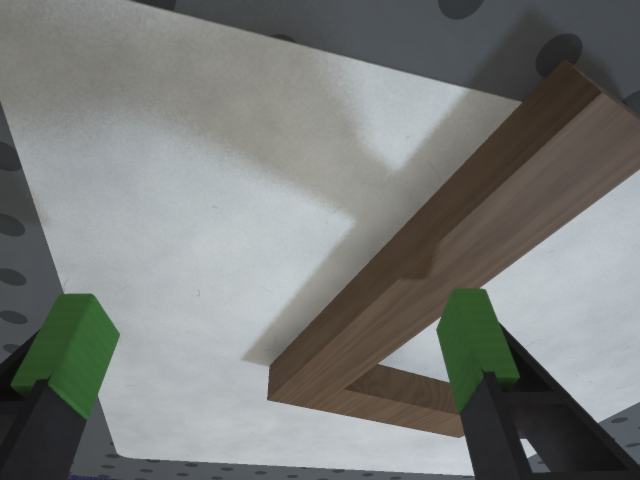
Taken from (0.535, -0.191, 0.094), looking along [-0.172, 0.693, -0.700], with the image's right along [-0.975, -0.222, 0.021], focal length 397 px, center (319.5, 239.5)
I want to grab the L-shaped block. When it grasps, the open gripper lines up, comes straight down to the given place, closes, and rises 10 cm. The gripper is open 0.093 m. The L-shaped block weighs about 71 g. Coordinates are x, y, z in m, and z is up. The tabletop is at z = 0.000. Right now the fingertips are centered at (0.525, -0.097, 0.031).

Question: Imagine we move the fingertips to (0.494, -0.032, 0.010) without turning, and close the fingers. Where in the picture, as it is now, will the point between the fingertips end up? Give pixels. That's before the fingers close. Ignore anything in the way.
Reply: (326, 362)

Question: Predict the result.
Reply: It's held firmly, and lifts cleanly.

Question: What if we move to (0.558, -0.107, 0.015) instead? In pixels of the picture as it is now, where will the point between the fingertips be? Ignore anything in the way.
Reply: (165, 230)

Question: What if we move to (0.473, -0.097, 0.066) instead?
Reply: (483, 460)
